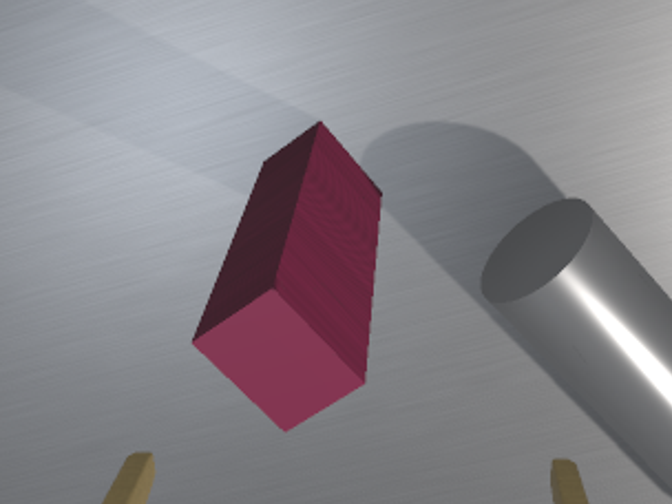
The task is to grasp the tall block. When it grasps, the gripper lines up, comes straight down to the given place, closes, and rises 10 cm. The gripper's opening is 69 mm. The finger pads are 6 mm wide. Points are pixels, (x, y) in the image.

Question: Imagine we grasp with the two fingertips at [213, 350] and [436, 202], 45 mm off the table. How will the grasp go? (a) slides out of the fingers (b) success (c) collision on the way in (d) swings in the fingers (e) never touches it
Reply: b
